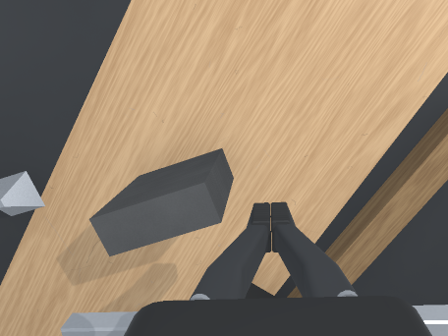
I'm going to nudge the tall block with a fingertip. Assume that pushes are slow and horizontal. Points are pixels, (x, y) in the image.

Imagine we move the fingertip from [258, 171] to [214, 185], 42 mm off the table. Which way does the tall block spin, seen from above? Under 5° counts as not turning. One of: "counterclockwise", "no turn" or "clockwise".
no turn
